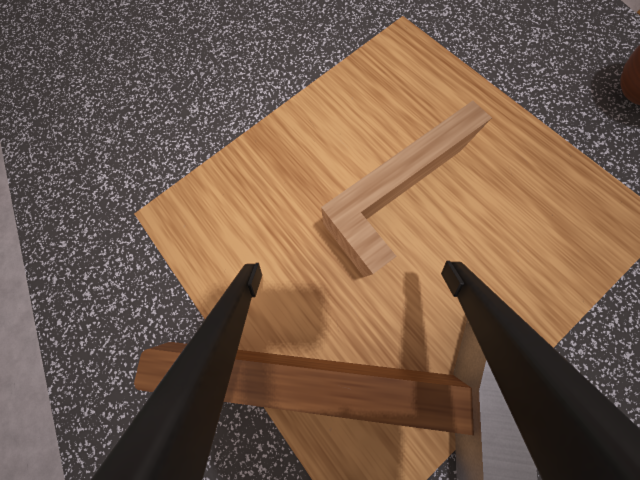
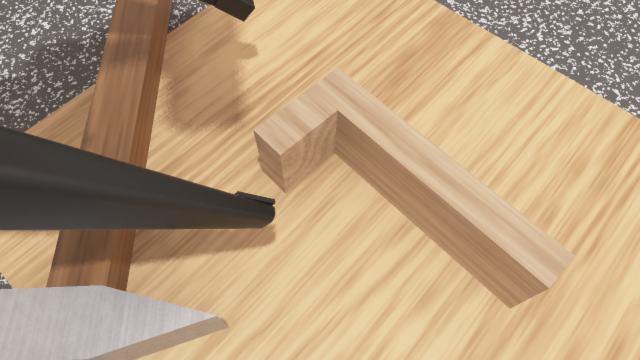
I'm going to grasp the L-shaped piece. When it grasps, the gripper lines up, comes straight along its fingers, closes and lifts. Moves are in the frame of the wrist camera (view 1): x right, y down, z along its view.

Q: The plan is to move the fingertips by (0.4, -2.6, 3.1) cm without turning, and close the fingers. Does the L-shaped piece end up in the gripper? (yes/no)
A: yes

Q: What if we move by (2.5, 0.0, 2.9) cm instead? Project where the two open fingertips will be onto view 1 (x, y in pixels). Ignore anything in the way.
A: (311, 262) and (457, 261)
